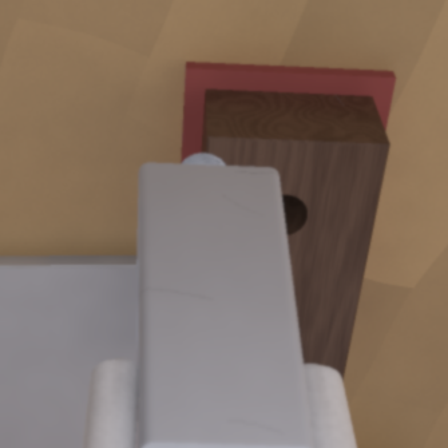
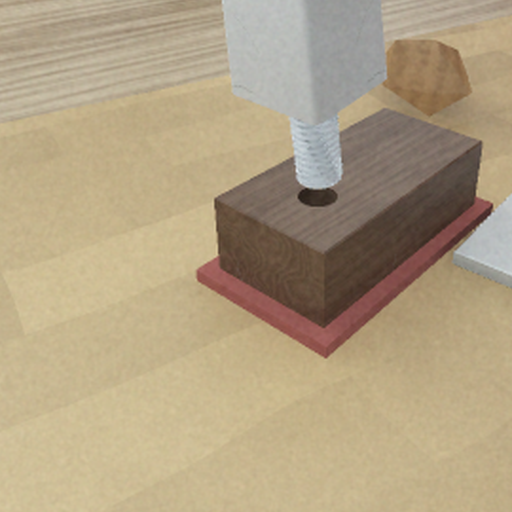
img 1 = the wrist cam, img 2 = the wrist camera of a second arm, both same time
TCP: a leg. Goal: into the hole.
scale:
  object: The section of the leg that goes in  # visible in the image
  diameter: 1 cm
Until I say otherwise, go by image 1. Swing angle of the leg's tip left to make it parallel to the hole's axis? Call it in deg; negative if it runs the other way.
-1
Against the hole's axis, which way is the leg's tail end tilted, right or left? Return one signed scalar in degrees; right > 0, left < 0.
1
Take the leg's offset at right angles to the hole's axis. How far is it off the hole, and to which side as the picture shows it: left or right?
15.3 mm to the left
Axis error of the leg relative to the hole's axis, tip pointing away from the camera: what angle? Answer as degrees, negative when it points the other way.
8
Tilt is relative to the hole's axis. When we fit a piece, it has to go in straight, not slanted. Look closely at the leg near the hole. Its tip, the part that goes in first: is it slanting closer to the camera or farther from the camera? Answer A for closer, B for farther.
B
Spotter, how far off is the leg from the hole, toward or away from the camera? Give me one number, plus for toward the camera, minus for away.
+25.2 mm
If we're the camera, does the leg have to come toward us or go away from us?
away from us
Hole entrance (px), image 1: [283, 215]
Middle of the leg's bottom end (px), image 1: [202, 177]
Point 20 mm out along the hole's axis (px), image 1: [291, 268]
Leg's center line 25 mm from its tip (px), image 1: [206, 236]
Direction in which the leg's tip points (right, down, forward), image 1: [-0.02, -0.50, 0.87]
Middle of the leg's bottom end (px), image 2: [319, 176]
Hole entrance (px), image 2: [317, 196]
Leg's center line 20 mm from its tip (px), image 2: [311, 94]
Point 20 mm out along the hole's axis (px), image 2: [318, 129]
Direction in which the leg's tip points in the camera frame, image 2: [0.04, 0.81, 0.59]
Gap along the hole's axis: 23.2 mm
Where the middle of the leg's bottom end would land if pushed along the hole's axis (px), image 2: [319, 263]
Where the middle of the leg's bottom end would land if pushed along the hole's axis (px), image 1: [200, 119]
